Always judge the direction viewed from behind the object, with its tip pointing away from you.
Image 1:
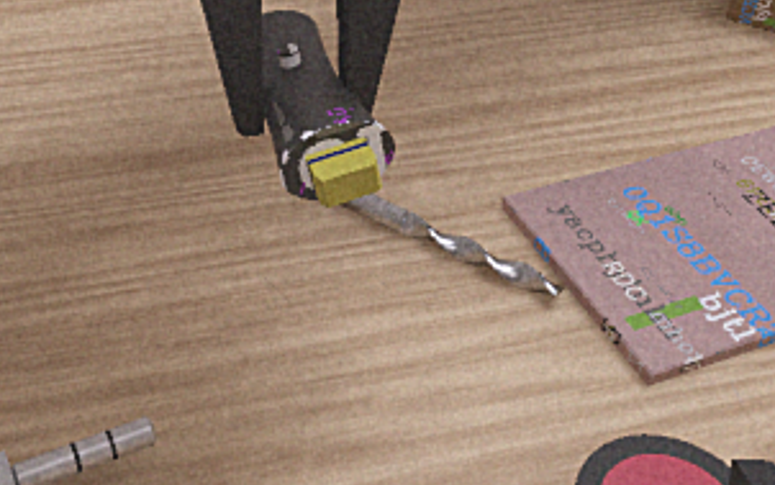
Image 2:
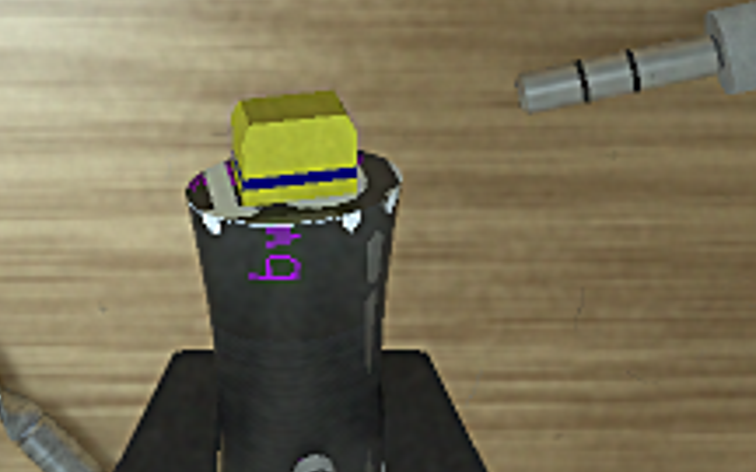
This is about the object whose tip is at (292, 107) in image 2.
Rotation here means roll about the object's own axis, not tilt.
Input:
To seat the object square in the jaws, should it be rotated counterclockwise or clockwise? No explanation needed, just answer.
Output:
counterclockwise
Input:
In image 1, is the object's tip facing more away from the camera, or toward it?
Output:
toward
